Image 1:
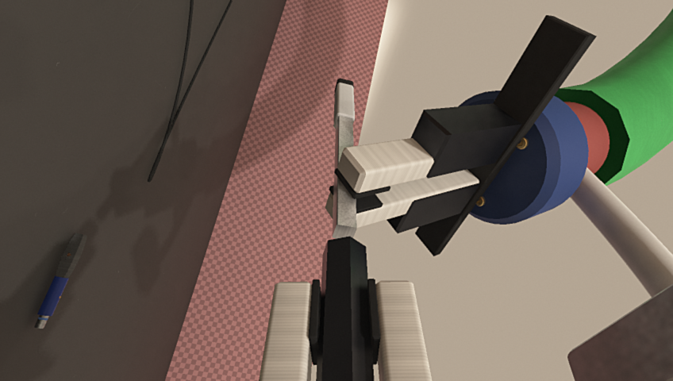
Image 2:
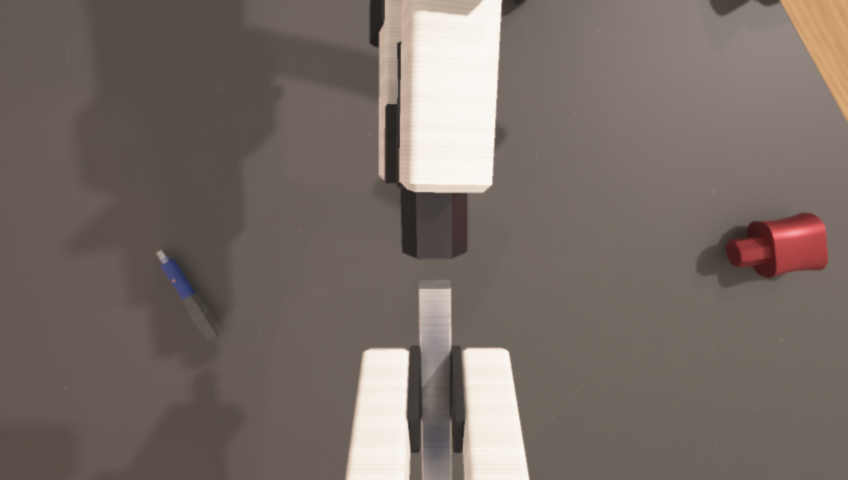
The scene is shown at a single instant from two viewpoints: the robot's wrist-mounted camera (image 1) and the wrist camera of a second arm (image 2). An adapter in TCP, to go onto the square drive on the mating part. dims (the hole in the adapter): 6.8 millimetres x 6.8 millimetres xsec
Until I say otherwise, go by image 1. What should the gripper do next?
It's lined up and straight, so guide it straight on.
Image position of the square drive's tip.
(344, 232)
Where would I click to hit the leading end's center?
(344, 249)
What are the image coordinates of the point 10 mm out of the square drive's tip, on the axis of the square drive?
(344, 259)
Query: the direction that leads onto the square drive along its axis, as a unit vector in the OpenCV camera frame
[0.01, -0.67, 0.74]
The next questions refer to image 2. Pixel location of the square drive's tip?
(434, 284)
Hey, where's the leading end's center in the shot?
(434, 253)
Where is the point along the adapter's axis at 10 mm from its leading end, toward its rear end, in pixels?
(434, 203)
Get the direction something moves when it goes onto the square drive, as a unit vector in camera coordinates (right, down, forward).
[0.01, 0.98, 0.18]
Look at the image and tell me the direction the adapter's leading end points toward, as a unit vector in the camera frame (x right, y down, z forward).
[0.01, 0.98, 0.18]
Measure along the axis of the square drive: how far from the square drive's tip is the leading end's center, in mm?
6.3 mm
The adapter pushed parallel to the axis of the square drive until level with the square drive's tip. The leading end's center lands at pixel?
(434, 284)
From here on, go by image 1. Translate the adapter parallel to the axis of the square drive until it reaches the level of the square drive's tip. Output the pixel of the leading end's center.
(344, 232)
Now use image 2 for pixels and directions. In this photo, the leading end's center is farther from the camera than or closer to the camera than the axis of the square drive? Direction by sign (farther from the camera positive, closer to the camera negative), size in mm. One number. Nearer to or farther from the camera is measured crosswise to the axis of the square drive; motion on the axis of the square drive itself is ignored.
0.1
